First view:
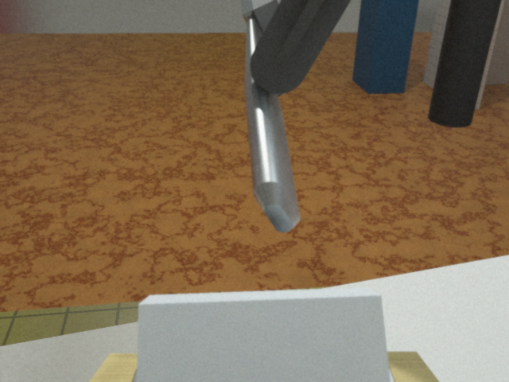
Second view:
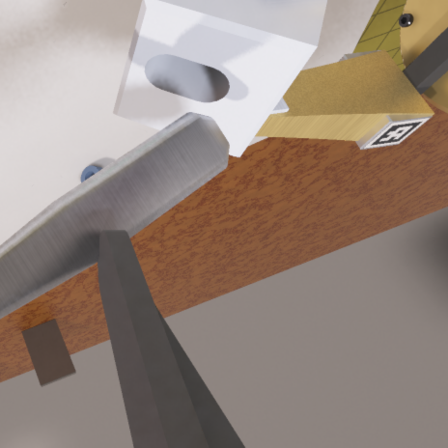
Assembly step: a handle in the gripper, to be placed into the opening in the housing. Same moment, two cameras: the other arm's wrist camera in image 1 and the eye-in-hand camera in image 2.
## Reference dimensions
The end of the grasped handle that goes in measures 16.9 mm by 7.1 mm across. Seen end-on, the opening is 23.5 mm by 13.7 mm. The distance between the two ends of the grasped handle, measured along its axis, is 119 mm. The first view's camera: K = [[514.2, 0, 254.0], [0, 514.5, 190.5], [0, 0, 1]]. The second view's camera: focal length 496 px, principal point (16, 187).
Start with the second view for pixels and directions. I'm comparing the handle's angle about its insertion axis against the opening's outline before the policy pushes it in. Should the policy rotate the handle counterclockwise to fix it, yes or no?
Yes.

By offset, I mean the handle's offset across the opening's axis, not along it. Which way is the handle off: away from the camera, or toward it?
toward

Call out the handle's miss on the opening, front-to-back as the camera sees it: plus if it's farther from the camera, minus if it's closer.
-1.5 mm

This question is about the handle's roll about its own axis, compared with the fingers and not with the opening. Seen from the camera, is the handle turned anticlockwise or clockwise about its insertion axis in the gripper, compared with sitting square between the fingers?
Clockwise

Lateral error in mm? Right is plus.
11.9 mm

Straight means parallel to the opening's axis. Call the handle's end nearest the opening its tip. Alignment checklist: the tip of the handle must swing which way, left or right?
left
